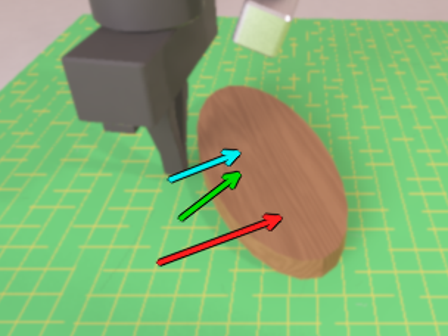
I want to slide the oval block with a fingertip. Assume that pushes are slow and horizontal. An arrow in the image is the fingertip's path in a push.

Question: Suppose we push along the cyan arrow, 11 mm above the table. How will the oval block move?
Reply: It slides, and turns clockwise by about 15° (seen from above).
